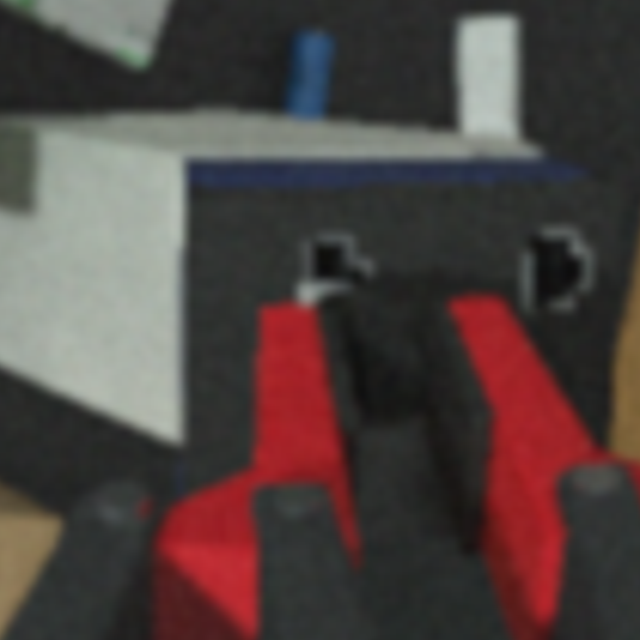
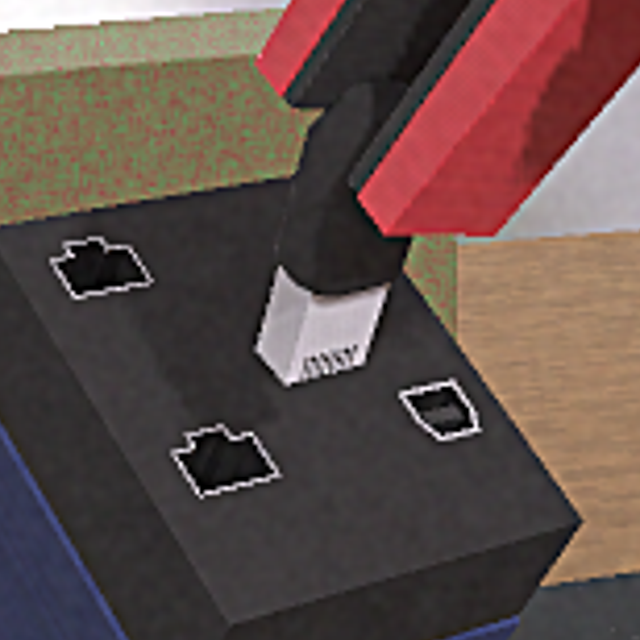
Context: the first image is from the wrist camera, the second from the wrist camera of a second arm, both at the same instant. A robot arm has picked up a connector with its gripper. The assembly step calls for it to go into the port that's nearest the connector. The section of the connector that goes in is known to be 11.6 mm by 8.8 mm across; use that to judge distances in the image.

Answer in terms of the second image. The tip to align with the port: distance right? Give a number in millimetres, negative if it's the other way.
-3.6

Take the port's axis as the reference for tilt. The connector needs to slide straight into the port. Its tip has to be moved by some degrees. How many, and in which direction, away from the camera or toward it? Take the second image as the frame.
3 degrees, away from the camera.

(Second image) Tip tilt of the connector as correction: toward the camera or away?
As correction, the tip should be tilted 3° away from the camera.

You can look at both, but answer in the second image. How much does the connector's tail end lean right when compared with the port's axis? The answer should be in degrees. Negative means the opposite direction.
-7
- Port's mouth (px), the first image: (328, 278)
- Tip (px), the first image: (322, 322)
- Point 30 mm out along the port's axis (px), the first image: (349, 319)
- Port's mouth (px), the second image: (226, 464)
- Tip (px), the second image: (309, 358)
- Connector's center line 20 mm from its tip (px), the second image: (347, 230)
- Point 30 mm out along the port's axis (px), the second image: (300, 306)
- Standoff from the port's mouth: 23.5 mm
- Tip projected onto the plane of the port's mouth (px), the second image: (250, 479)
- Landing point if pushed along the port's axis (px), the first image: (308, 290)
